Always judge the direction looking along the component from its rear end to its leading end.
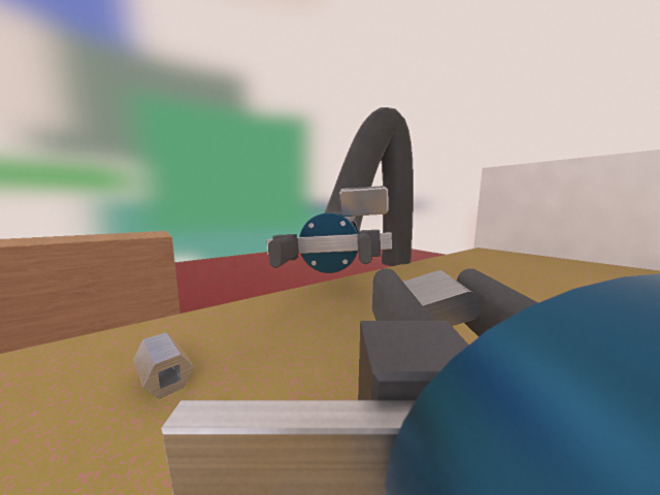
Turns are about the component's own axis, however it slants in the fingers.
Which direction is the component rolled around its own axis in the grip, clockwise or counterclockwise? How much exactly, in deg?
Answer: Counterclockwise, 19.4 degrees

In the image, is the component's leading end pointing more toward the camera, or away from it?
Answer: Away

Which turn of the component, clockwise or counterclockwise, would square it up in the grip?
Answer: Clockwise
